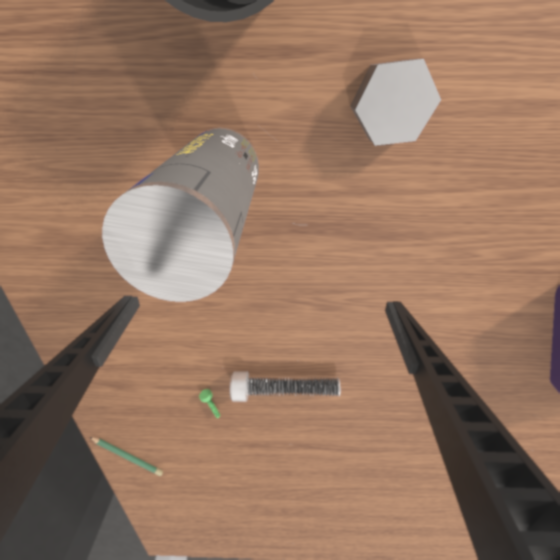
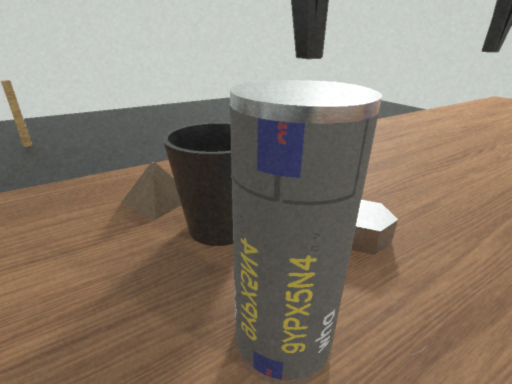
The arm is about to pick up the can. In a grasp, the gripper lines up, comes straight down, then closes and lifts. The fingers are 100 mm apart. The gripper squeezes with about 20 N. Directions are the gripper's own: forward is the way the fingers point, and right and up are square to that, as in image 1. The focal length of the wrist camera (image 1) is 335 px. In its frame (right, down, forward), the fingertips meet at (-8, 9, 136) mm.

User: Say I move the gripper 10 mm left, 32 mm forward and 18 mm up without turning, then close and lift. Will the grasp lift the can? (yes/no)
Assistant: no
